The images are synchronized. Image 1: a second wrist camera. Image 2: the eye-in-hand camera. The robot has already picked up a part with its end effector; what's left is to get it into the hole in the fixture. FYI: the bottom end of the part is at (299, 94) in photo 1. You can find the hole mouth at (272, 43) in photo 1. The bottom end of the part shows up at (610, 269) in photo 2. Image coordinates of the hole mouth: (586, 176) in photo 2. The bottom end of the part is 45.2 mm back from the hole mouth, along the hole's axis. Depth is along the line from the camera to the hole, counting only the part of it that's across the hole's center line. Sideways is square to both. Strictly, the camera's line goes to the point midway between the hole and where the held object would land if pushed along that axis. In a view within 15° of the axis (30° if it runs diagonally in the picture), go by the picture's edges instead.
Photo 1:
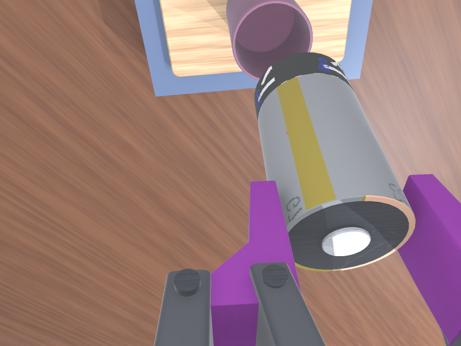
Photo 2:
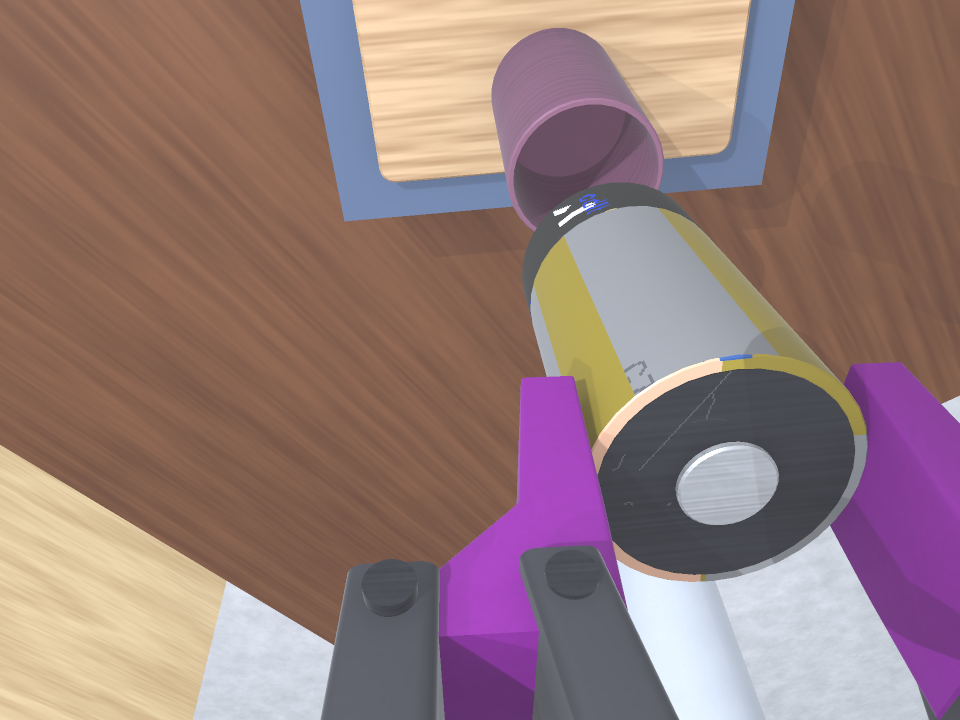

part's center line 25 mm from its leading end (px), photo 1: (314, 140)
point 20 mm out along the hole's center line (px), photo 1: (279, 60)
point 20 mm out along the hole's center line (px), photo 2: (601, 217)
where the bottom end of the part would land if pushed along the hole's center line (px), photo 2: (572, 166)
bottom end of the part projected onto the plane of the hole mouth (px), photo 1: (279, 49)
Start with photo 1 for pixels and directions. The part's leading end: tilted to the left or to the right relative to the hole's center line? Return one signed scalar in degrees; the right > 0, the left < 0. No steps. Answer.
4.3
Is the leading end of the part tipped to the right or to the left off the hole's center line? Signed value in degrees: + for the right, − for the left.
4.3
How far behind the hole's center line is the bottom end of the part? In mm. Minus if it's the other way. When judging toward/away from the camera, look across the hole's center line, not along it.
3.9
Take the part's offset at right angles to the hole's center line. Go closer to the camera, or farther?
Closer.
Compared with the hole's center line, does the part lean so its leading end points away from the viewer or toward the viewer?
toward
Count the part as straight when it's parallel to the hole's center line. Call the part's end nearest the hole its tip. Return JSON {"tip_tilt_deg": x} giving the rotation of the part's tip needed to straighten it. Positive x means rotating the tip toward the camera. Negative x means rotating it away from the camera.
{"tip_tilt_deg": -7.2}
